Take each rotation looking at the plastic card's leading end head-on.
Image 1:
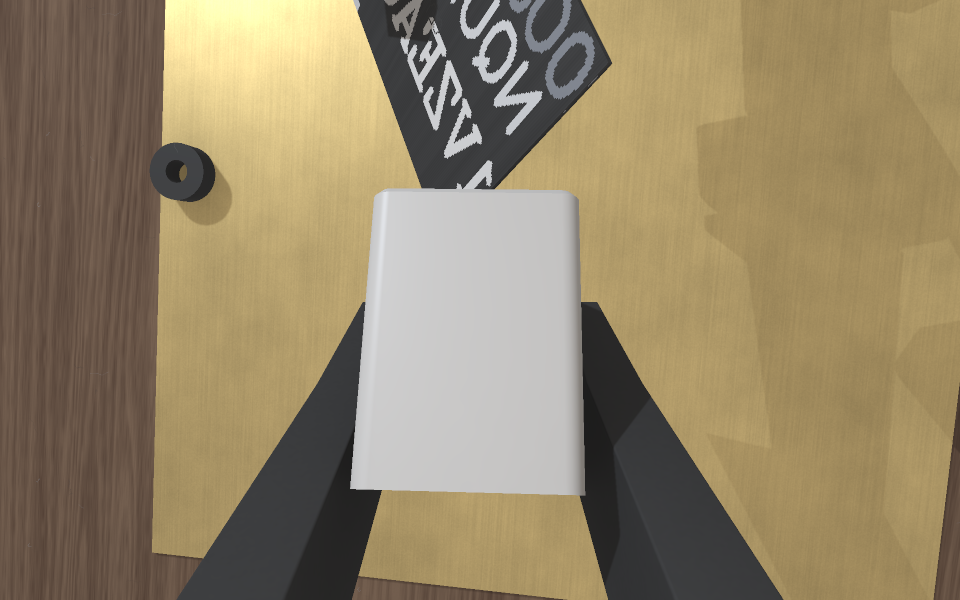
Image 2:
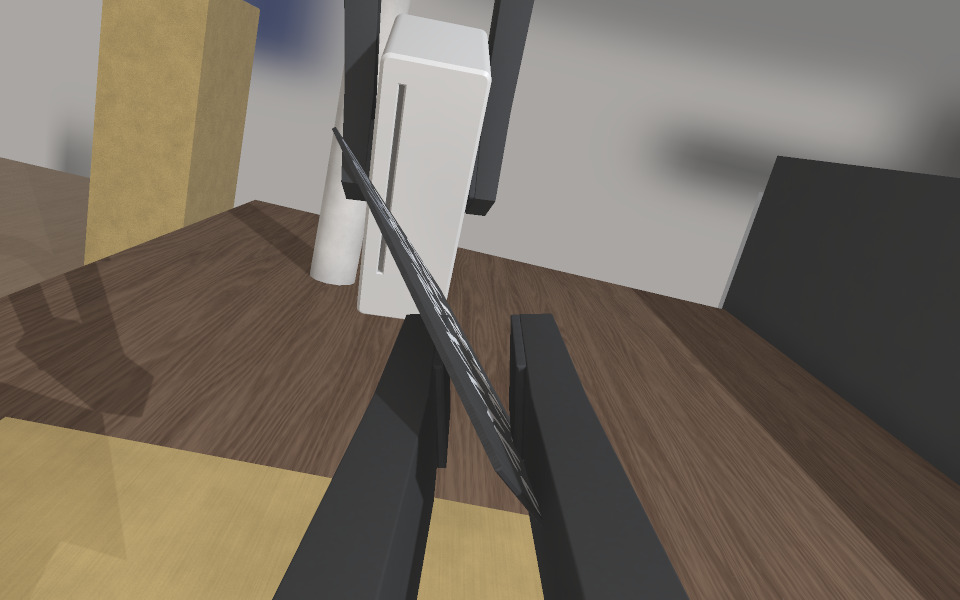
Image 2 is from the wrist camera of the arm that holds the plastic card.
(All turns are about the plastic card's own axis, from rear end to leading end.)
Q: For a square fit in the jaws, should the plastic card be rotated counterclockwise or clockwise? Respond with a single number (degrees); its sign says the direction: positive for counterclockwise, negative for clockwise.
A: 22

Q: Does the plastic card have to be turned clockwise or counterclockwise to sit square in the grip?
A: Counterclockwise
